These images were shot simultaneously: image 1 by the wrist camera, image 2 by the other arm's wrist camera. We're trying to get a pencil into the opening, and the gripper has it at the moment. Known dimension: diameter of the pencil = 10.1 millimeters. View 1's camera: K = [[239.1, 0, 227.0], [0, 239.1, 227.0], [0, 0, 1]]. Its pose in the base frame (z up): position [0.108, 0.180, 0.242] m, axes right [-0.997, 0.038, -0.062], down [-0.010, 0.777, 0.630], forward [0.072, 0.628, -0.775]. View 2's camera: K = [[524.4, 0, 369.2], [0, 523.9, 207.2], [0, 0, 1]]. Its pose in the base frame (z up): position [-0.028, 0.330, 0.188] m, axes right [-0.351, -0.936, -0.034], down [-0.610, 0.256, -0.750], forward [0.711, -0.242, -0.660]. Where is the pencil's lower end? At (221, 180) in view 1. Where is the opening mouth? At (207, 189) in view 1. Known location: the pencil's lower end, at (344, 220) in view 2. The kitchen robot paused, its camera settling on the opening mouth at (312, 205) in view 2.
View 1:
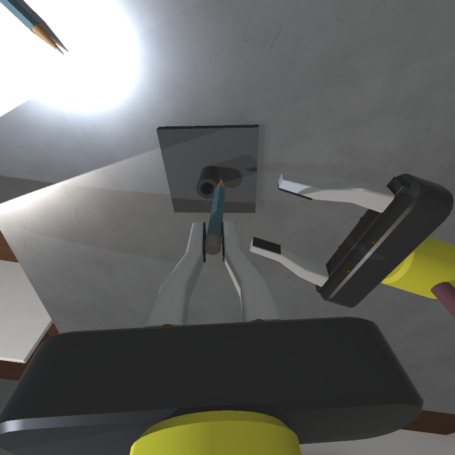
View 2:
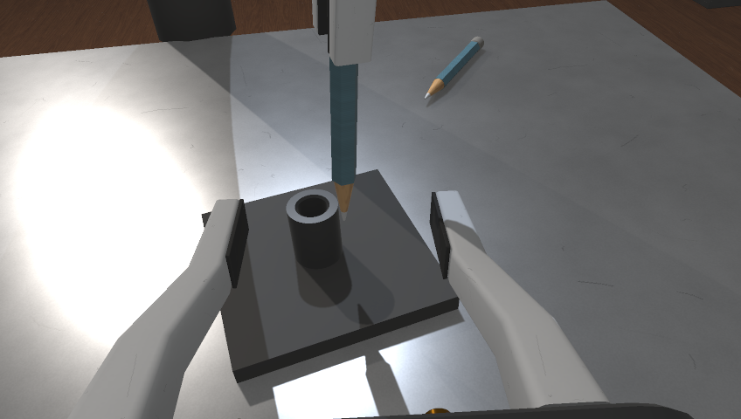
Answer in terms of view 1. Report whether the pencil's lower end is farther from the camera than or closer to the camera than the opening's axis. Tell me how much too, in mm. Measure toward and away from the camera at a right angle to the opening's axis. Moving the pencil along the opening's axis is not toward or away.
13 mm closer
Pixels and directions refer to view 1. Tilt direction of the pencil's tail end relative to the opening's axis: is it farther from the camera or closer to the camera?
Closer
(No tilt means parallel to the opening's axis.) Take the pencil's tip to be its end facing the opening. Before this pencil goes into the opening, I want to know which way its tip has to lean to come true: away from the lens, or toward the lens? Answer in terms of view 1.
Toward the lens
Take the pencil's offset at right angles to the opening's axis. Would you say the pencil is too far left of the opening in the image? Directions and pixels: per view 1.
No
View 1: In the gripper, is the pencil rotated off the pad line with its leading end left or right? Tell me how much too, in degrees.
5 degrees right
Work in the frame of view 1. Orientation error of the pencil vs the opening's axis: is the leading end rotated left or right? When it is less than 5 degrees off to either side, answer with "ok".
ok
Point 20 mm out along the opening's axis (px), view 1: (204, 200)
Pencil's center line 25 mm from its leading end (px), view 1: (220, 192)
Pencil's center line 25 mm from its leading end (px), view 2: (344, 173)
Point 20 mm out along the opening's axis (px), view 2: (306, 169)
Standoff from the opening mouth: 0 mm
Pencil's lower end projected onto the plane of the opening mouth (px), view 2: (344, 220)
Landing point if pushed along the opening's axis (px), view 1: (221, 179)
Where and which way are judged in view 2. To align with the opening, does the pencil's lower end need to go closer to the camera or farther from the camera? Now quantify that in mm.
12 mm farther
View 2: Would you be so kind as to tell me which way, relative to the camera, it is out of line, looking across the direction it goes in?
Toward the camera
